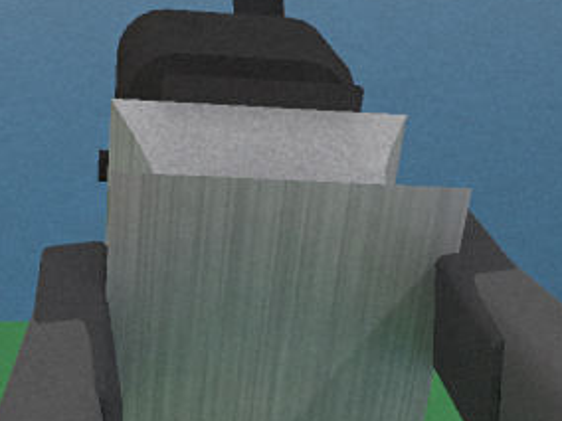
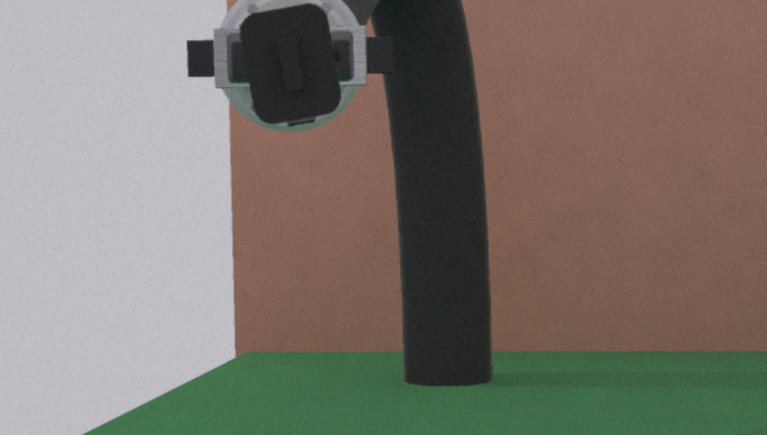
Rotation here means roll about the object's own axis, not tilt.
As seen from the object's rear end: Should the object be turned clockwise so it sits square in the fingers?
No
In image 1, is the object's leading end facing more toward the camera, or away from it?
Away
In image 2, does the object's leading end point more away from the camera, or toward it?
Toward
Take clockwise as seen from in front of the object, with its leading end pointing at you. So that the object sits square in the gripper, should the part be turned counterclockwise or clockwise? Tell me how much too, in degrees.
9 degrees clockwise
